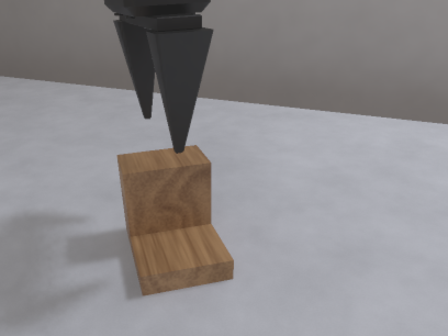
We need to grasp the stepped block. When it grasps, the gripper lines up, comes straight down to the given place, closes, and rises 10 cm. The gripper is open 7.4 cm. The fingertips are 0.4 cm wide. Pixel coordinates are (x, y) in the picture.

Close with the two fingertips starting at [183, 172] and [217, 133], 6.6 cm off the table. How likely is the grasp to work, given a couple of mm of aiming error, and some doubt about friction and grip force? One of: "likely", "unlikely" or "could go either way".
unlikely
